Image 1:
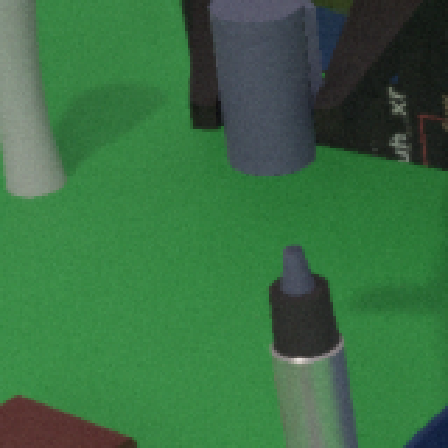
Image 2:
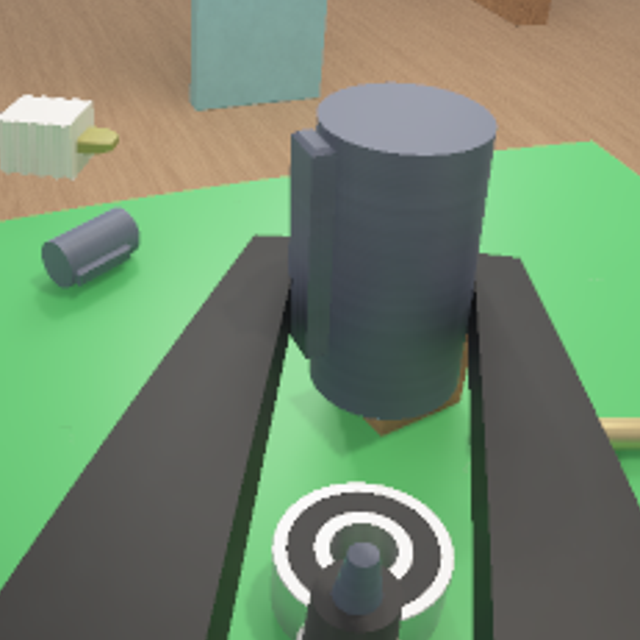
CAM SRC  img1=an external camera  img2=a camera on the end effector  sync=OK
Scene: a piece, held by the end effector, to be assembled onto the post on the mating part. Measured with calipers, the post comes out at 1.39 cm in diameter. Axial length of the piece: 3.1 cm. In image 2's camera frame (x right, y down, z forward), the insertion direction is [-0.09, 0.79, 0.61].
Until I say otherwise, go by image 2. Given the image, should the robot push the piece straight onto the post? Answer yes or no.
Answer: No. Tilt the piece's rear end 2° right, pivoting on its lower end. Move the piece 1.0 mm right and 7.4 mm towards the camera. Then guide it straight on.
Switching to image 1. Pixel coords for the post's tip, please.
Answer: (292, 249)
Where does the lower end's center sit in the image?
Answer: (272, 157)
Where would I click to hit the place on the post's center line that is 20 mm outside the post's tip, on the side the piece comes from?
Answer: (279, 160)
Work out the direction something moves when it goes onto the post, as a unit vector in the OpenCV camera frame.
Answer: [0.03, 0.79, 0.61]
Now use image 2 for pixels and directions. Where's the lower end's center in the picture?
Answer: (383, 370)
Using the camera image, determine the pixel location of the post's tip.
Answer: (363, 554)
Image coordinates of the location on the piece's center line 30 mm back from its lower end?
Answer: (406, 129)
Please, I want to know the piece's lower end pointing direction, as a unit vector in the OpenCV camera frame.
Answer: [-0.05, 0.79, 0.61]
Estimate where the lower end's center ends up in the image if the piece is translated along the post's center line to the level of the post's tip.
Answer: (363, 510)
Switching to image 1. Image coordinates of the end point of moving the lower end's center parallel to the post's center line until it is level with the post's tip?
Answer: (289, 267)
